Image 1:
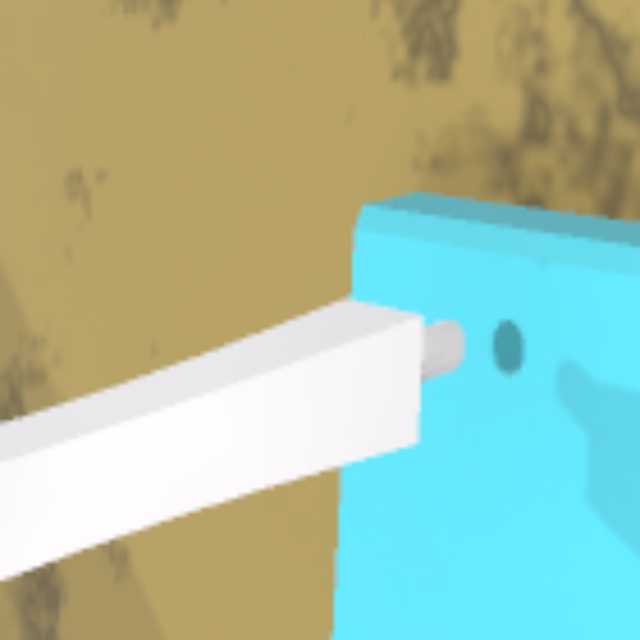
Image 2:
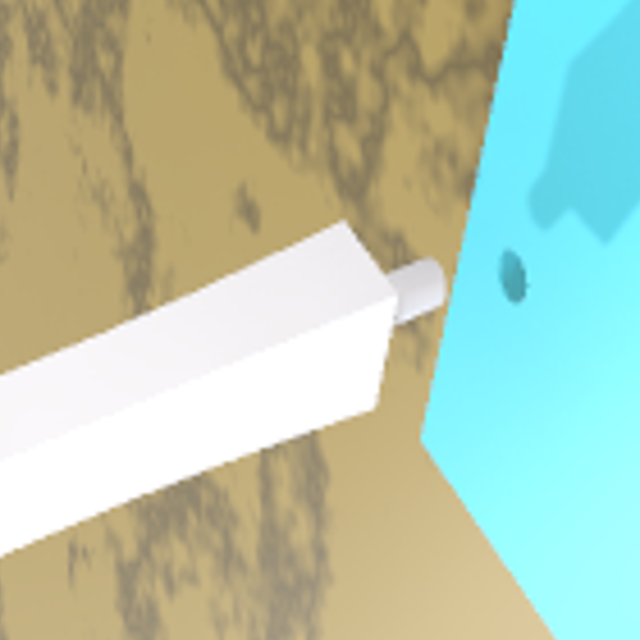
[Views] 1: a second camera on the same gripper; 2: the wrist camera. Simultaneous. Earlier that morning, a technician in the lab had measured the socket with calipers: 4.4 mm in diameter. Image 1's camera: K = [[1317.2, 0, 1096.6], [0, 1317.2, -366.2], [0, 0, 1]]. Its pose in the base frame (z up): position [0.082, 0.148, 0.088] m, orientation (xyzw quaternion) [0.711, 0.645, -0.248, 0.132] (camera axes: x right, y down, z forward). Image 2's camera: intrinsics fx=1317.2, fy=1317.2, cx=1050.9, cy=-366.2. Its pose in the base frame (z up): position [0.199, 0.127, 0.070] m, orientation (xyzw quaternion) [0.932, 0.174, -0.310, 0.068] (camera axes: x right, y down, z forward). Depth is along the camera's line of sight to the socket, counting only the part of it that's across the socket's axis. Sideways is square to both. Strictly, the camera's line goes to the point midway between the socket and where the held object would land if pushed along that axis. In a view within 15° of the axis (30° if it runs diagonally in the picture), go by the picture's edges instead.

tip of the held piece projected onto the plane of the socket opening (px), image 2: [500, 253]
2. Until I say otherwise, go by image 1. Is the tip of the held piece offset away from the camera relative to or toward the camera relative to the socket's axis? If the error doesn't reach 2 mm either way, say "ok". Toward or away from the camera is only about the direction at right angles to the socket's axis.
ok
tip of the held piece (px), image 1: [451, 344]
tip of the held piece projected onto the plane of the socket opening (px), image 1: [513, 322]
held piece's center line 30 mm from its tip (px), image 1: [28, 489]
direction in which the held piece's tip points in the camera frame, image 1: [0.52, 0.13, 0.84]
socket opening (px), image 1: [507, 347]
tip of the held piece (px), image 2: [434, 281]
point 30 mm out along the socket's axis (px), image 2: [107, 454]
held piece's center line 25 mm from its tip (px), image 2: [80, 430]
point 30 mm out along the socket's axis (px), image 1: [123, 486]
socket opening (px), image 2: [511, 276]
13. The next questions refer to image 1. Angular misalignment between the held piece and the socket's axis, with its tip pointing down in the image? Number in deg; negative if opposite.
0.0
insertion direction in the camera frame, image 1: [0.52, 0.13, 0.84]
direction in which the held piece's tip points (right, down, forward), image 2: [0.60, -0.02, 0.80]
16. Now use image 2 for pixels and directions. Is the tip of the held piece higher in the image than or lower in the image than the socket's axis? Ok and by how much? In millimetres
higher, 2 mm
